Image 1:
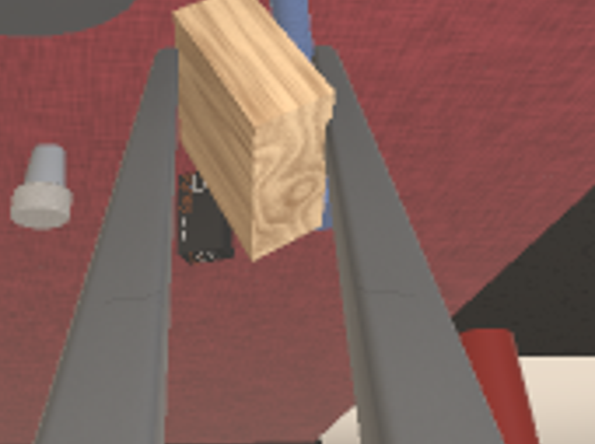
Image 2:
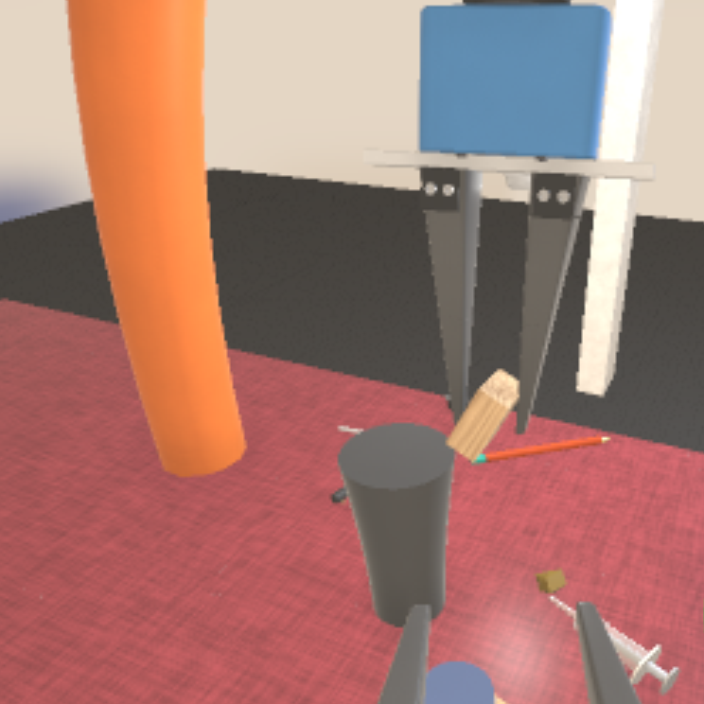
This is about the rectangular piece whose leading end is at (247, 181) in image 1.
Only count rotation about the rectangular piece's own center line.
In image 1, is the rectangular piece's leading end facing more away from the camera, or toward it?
away
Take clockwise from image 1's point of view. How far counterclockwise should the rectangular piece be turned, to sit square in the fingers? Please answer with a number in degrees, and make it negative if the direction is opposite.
-27
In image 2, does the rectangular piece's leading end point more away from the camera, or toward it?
toward
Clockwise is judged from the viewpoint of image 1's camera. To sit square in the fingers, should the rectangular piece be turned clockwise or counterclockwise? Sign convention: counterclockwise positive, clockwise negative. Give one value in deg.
-27
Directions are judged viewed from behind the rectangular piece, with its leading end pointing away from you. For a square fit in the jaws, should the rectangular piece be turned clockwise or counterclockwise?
clockwise
